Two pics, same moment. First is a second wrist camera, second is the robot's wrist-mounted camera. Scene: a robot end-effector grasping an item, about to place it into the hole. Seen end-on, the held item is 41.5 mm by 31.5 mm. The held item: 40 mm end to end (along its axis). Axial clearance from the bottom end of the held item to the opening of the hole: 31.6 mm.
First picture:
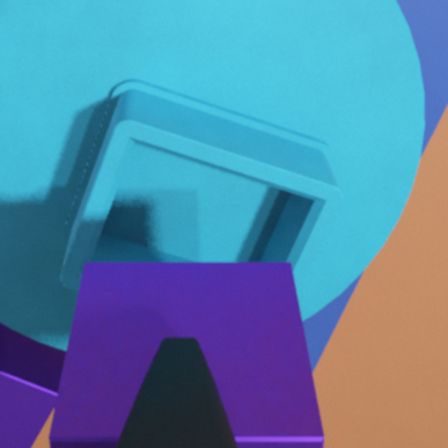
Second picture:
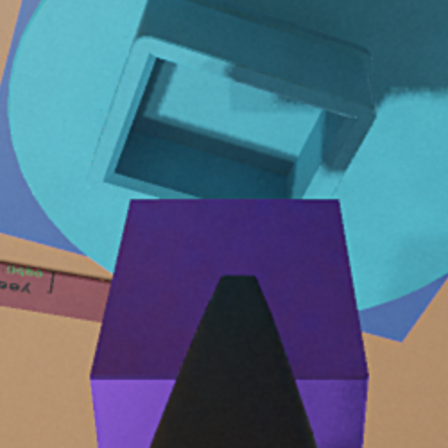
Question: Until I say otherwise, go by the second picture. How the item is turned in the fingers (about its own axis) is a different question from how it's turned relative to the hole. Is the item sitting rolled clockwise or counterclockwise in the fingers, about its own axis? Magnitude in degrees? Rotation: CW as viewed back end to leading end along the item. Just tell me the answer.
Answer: 0 degrees
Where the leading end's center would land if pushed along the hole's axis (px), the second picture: (241, 154)

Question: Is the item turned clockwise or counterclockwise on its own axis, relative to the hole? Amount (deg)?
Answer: 20 degrees counterclockwise
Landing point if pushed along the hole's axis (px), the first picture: (185, 236)

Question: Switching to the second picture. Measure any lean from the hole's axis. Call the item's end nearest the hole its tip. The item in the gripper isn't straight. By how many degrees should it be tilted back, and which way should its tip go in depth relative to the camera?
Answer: 5°, tip toward the camera
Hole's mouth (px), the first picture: (199, 239)
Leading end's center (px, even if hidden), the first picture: (188, 321)
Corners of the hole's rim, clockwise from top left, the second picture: (155, 61), (347, 122), (288, 229), (112, 178)

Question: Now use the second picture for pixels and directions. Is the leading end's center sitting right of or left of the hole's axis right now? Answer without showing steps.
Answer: Right

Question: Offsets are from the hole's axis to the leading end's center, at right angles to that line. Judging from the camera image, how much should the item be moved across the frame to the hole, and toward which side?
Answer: 4 mm toward the left
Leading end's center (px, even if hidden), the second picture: (235, 258)
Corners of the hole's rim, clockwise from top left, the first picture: (134, 146), (316, 204), (260, 324), (86, 273)

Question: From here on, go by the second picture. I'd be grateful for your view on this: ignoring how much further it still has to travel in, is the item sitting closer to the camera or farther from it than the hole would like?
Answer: farther

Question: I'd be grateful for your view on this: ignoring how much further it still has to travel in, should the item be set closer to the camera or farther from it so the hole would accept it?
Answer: closer
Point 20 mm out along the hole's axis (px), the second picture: (221, 212)
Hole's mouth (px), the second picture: (226, 151)

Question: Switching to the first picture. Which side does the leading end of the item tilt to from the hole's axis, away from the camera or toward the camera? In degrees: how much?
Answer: 5 degrees toward

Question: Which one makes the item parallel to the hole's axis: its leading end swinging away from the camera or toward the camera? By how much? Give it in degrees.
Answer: 5 degrees away
